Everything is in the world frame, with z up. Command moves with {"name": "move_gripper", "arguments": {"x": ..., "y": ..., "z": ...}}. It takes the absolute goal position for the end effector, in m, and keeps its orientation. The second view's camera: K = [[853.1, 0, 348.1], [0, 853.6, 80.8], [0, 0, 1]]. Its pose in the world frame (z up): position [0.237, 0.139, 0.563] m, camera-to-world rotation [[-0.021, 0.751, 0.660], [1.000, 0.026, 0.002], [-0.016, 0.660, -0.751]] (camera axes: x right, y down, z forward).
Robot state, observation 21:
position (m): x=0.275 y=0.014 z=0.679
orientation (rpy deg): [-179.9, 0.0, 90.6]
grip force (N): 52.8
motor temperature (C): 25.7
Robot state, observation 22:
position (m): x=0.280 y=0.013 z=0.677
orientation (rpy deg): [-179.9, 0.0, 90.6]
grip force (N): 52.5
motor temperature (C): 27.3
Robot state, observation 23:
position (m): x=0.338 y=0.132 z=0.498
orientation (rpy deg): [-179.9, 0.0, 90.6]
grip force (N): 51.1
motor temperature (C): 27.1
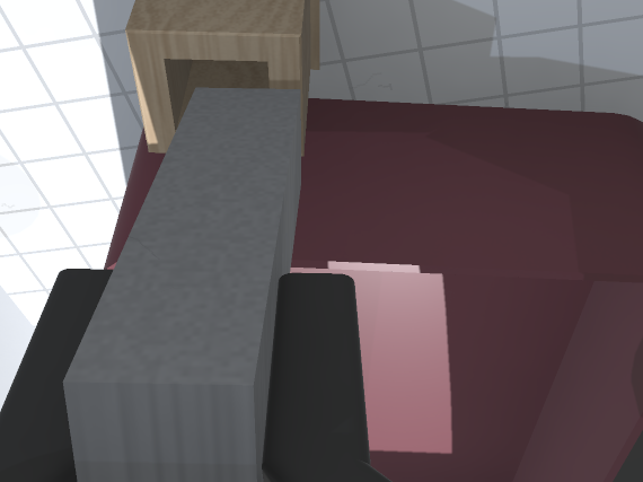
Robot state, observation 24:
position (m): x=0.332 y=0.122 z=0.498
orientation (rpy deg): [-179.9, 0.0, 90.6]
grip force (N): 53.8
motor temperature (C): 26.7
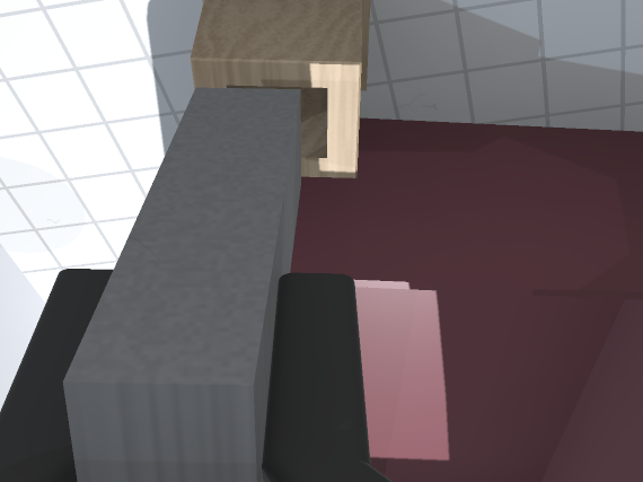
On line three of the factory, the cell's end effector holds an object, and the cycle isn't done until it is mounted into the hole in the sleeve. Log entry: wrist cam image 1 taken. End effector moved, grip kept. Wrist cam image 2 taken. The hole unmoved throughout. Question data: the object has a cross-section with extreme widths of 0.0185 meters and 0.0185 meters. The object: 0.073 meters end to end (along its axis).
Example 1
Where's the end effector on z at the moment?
0.498
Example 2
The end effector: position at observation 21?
x=0.275 y=0.014 z=0.679
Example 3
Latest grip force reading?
53.8 N
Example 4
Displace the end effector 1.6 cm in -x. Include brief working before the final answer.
Now at x=0.332 y=0.122 z=0.498
Move by x=-0.016 y=0.000 z=0.000
x: 0.332 - 0.016 = 0.316
y: 0.122 + 0.000 = 0.122
z: 0.498 + 0.000 = 0.498
Final answer: {"name": "move_gripper", "arguments": {"x": 0.316, "y": 0.122, "z": 0.498}}
